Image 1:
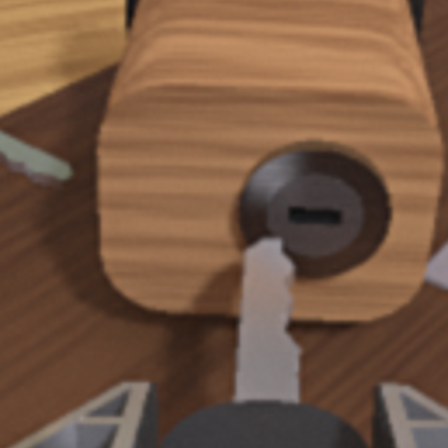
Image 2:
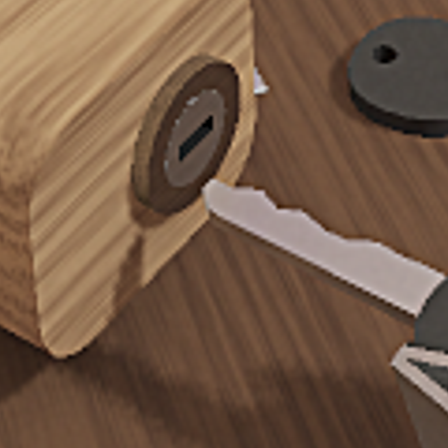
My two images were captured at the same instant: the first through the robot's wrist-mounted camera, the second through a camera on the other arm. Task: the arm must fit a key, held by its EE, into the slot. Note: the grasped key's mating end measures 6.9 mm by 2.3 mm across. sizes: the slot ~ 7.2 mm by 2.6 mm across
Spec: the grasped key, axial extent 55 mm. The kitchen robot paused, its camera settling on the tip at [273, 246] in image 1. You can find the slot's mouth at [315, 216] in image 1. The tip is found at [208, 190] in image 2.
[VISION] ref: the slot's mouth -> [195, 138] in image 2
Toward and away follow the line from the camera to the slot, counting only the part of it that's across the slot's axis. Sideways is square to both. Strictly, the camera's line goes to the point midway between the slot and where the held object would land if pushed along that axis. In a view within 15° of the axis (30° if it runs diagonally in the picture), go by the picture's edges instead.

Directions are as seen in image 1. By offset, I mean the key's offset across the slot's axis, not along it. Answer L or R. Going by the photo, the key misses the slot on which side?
L
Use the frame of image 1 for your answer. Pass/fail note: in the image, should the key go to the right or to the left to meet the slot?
To the right
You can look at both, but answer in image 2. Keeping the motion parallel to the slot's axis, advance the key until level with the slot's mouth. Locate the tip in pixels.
[170, 171]
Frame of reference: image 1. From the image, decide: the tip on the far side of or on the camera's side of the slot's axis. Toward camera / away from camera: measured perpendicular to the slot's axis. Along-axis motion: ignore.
far side
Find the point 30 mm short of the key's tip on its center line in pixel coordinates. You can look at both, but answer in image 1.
[267, 396]
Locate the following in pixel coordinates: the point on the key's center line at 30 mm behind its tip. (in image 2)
[413, 293]
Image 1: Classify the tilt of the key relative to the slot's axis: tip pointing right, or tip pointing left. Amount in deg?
right, 1 deg
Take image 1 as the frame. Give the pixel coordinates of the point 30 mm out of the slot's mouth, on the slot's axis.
[319, 356]
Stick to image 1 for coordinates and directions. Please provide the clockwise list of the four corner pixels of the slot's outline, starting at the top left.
[288, 206], [342, 209], [341, 225], [287, 222]
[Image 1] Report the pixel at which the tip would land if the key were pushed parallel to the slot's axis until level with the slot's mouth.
[273, 222]
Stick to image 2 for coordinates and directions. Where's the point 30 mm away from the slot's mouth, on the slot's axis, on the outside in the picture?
[396, 234]
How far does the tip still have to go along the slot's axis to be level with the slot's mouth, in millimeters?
5.9 mm
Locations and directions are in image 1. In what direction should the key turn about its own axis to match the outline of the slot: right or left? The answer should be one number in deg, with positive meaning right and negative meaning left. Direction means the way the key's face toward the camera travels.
3
